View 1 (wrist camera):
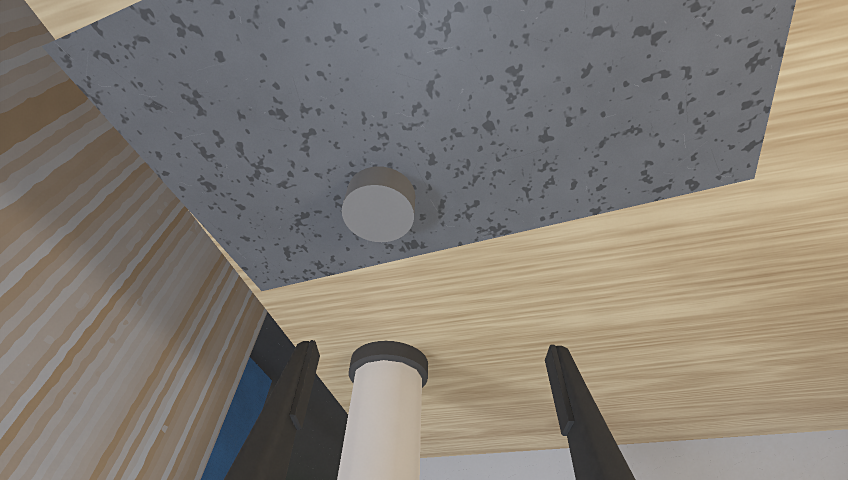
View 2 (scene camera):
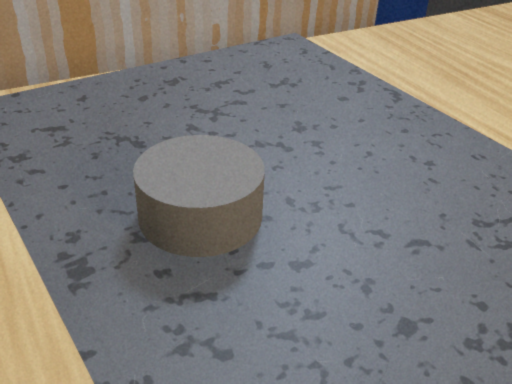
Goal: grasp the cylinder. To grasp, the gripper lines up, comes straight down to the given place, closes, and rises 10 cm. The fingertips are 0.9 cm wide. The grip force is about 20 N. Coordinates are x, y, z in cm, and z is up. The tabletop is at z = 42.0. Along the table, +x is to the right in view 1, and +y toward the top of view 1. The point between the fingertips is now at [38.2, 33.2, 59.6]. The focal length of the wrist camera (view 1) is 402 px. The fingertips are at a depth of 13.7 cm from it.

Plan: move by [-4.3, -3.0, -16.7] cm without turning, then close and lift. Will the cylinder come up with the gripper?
No.

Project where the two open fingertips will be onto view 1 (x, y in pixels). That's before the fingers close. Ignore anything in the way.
[318, 165] and [428, 166]

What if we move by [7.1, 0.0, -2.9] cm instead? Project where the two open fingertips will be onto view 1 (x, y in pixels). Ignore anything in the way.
[514, 287] and [715, 290]
